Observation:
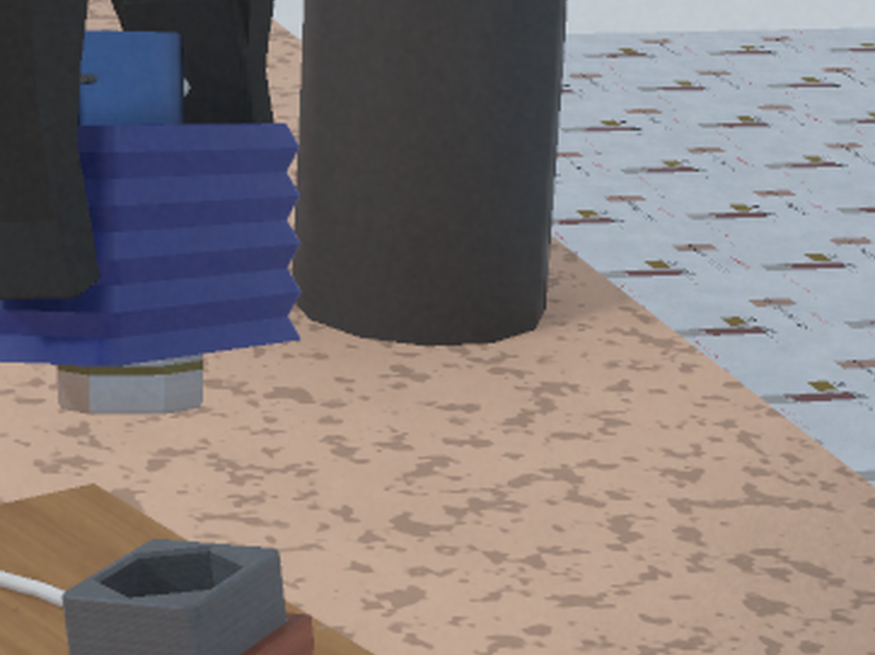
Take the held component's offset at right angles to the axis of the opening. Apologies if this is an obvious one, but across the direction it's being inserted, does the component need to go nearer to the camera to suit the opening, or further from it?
further
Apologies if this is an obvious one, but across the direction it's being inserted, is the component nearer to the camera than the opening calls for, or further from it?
nearer
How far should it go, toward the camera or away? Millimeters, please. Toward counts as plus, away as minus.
-4 mm
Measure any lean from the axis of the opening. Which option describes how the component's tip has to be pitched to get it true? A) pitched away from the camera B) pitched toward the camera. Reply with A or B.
A
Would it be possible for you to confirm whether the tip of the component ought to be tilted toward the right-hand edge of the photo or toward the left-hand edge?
It ought to be tilted toward the right-hand edge.
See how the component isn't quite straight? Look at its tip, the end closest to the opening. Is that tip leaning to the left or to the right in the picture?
Left
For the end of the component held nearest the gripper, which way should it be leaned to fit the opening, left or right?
left
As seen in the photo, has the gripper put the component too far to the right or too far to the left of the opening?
It has put it too far to the left.
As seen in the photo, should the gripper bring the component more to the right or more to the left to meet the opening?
It should bring it more to the right.
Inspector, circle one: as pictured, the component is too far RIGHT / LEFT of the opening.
Left
